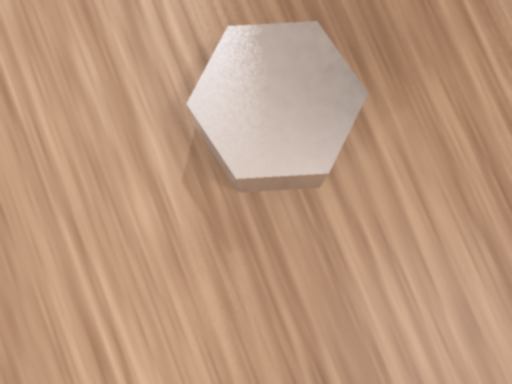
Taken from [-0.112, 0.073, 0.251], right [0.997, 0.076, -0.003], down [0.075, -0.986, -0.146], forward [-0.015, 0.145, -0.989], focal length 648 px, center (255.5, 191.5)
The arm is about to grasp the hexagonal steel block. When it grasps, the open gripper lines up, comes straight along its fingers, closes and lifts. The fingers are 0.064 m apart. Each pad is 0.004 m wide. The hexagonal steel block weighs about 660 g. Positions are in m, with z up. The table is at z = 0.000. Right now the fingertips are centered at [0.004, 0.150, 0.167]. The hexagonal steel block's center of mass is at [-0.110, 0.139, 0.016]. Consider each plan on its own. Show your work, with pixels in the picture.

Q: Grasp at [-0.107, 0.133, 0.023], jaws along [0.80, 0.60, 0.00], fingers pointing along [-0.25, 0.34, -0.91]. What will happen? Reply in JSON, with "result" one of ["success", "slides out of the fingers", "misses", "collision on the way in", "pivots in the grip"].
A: Open fingertips: [209, 168] and [359, 76]
Their height above the table: 0.023 m
Way in: clear.
The fingers overlap it by 0.011 m from their tips.
Width at the pads: 0.054 m
Once gripped, the pads press on it head-on.
Weight: about 660 g
Center of mass: [276, 111]
The pads can hold that.
Answer: {"result": "success"}

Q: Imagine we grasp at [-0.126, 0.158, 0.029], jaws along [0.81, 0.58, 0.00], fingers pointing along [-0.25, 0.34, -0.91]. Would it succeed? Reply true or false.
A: Open fingertips: [158, 91] and [311, 2]
Their height above the table: 0.029 m
Way in: clear.
The fingers overlap it by 0.005 m from their tips.
They meet a corner or a slope.
That's too steep for friction to hold.
Answer: false

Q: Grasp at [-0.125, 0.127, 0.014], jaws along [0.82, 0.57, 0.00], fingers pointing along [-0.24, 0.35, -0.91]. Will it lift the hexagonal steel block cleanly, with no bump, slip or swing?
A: Open fingertips: [158, 182] and [307, 98]
Their height above the table: 0.014 m
Way in: a finger hits the hexagonal steel block at [330, 105].
Answer: No.

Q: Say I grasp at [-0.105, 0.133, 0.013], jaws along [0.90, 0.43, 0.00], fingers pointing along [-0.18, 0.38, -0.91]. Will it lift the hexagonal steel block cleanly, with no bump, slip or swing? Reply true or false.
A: Open fingertips: [208, 159] and [366, 100]
Their height above the table: 0.013 m
Way in: clear.
The fingers overlap it by 0.023 m from their tips.
Width at the pads: 0.056 m
Once gripped, the pads press on it about 5° from head-on.
Weight: about 660 g
Center of mass: [276, 111]
The pads can hold that.
Answer: true

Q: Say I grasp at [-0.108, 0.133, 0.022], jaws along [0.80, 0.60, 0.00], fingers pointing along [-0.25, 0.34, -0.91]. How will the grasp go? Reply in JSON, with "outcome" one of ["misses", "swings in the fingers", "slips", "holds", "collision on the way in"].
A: Open fingertips: [205, 167] and [354, 75]
Their height above the table: 0.022 m
Way in: clear.
The fingers overlap it by 0.012 m from their tips.
Width at the pads: 0.054 m
Once gripped, the pads press on it head-on.
Weight: about 660 g
Center of mass: [276, 111]
The pads can hold that.
Answer: {"outcome": "holds"}
